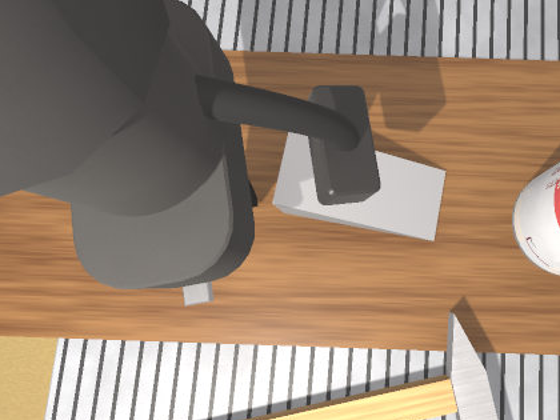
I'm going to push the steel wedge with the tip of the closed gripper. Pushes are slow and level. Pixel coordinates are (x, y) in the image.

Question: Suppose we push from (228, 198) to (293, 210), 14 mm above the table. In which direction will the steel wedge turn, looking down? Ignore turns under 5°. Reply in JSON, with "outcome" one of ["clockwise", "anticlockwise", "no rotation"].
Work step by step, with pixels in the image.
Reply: In the image, it goes mostly right.
The center of mass is at (342, 184).
The push's line passes below the center of mass.
Pushing right, below the center of mass, turns it counterclockwise.
Answer: {"outcome": "anticlockwise"}
